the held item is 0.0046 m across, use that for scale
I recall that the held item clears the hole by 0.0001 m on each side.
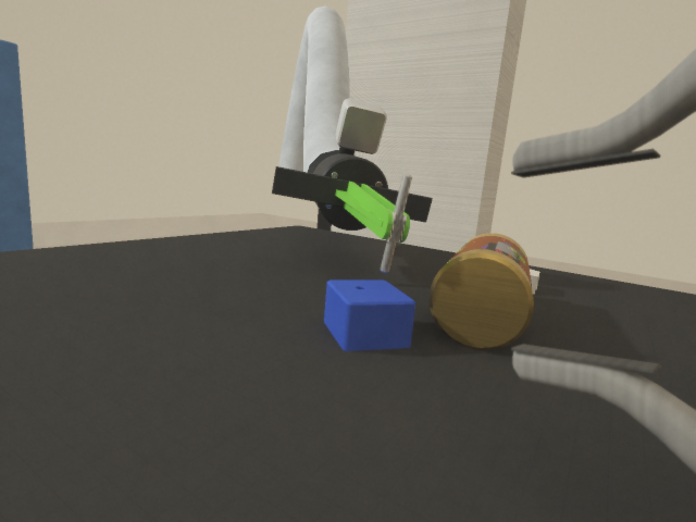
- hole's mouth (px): (360, 287)
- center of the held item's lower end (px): (384, 272)
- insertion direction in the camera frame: [-0.08, 0.98, 0.21]
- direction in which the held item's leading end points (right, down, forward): [-0.21, 0.94, 0.25]
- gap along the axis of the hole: 10.3 mm
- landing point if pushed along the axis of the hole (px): (382, 291)
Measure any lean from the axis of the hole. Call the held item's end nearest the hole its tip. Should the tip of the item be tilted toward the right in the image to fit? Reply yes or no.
yes
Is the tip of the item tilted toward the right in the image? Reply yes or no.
no
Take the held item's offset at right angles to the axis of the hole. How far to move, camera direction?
3.6 mm away from the camera.
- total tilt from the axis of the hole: 7.9°
